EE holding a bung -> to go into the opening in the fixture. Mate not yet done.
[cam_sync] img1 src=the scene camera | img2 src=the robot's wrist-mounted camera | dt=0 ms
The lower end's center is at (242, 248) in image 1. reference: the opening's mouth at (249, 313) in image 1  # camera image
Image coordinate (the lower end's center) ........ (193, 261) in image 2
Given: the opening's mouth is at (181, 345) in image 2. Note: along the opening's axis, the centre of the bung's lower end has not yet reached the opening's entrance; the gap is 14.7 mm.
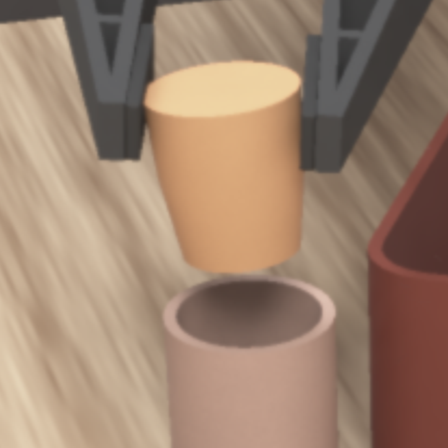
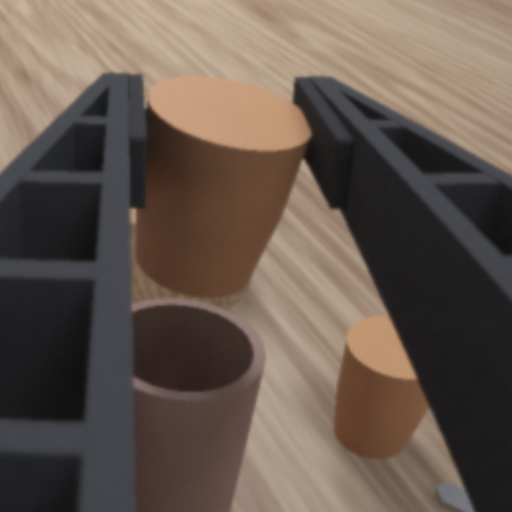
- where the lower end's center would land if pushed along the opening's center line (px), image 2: (183, 330)

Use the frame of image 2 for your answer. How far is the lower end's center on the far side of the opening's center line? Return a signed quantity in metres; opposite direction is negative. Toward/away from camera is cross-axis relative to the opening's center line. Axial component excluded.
0.0044

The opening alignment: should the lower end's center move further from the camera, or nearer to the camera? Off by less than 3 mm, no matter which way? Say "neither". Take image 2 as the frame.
nearer
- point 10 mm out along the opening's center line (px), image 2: (188, 298)

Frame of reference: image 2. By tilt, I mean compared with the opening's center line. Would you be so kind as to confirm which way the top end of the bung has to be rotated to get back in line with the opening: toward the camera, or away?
Away

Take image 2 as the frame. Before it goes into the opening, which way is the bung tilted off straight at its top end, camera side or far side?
Camera side
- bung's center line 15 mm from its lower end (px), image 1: (231, 166)
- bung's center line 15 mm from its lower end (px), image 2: (212, 186)
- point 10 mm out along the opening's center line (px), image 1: (247, 261)

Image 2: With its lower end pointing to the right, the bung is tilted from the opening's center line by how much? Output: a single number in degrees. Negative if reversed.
-5
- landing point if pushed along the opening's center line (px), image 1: (245, 325)
